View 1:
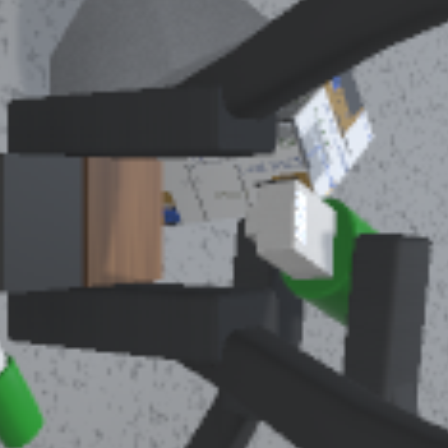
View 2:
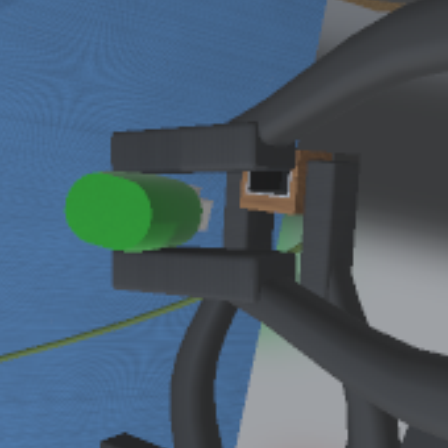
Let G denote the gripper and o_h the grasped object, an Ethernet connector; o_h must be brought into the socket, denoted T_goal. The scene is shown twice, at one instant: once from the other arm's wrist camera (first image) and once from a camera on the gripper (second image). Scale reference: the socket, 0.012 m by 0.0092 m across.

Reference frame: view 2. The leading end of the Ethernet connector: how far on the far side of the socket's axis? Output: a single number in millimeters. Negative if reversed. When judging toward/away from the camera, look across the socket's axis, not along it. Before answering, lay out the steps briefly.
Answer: View 2: tip at [185, 209], socket at [268, 179]
View 1: tip at [275, 215], socket at [118, 219]
Let g be the gap along the axis, d the offset away from view 2's camera, and s the offset downward in view 2
s ≈ 6.9 mm
In view 2 it looks 18.1 mm out along the axis: 0.56 g + 0.83 d - 0.03 s = 18.1
In view 1 it looks 0.0 mm across the axis (down is positive): -0.99 d + 0.13 s = 0.0
Solving: g = 31.3 mm, d = 0.9 mm
=> 0.9
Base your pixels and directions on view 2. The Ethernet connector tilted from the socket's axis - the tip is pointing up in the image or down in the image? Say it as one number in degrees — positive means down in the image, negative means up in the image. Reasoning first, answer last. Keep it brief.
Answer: Tip at [185, 209]
30 mm back along its center line: [132, 210]
If it were straight, that would be at [86, 211]
The difference has a component of 1.6 px up in the image
At about 5.27 px/mm, that's 1.6 / 5.27 = 0.3 mm
Its rear end leans asin(0.3 / 30) = 1° that way, so its tip points down in the image
=> 1
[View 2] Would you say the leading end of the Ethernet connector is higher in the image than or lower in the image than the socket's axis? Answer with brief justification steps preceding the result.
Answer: Tip at [185, 209], socket at [268, 179]
Gap along the axis ≈ 31.2 mm
Pushed straight in, it lands at [265, 207]
Its miss has a component of 27.5 px down in the image
Scale that way ≈ 3.98 px/mm
Offset = 27.5 / 3.98 = 6.9 mm
=> lower
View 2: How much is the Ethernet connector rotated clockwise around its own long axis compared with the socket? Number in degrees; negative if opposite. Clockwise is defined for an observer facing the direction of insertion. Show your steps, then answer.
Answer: Across its tip, its midline runs from [181, 228] to [190, 189]
Matched to the socket, that would run from [184, 228] to [187, 189]
So it's rolled about 8° clockwise
=> 8
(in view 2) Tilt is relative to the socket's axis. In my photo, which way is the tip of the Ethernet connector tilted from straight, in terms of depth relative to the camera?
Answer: Away from the camera
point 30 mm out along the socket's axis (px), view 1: [234, 216]
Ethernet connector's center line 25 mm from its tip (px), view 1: [340, 264]
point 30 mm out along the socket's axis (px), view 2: [192, 178]
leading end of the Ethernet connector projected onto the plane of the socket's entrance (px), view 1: [157, 218]
